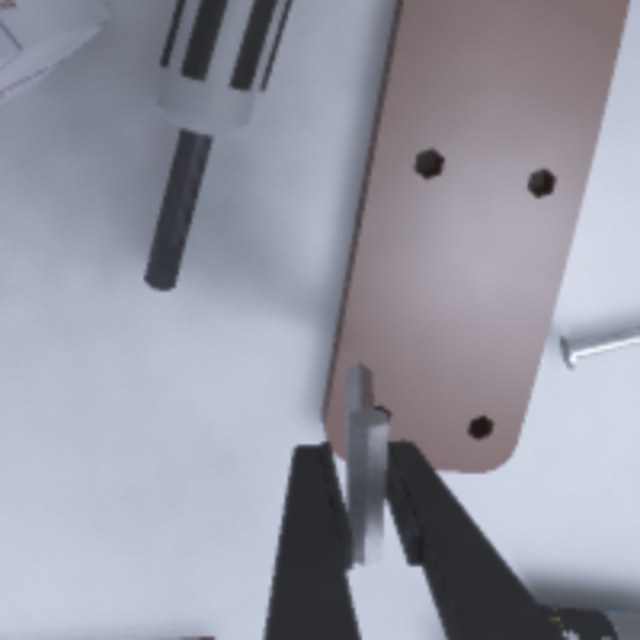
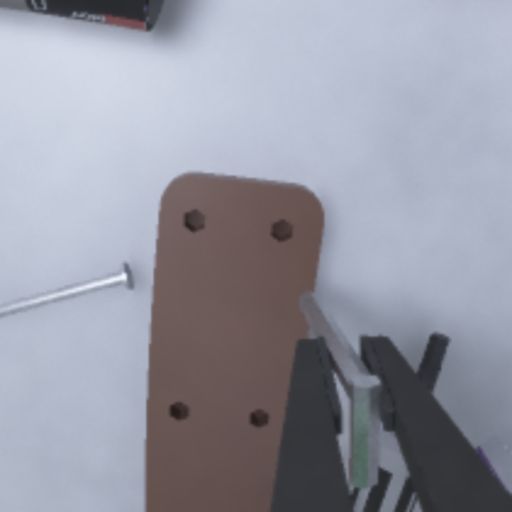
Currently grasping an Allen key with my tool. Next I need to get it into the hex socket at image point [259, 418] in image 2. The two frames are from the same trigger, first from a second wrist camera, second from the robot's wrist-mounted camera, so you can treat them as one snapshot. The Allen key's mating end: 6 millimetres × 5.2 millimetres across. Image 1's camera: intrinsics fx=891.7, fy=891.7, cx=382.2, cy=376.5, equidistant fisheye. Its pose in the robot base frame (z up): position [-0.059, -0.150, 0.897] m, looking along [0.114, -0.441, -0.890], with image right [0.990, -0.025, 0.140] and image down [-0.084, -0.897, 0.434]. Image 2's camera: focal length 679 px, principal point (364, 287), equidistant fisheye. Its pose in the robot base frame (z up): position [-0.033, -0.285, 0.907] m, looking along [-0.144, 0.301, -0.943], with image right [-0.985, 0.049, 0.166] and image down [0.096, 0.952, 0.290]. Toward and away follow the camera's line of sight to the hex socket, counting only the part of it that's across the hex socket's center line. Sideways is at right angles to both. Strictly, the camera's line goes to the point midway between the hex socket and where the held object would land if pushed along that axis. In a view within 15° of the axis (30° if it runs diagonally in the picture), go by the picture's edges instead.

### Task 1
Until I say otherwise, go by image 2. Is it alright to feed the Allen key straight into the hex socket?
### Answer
Not yet. Swing the Allen key's back end 6° left, pivoting on its tip. Twist it 8° clockwise, as seen from its back end. Shift the Allen key 18.3 mm left and 39.2 mm away from the camera. Then guide it straight in.
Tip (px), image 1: (358, 375)
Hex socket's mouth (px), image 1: (429, 164)
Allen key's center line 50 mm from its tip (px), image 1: (363, 513)
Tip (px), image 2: (308, 300)
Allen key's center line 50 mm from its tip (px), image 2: (356, 381)
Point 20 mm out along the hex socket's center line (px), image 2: (261, 452)
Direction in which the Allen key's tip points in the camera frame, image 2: [-0.27, -0.30, 0.92]
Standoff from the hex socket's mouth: 12.1 mm
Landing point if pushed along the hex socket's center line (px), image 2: (304, 287)
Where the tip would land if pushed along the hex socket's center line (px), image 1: (352, 351)
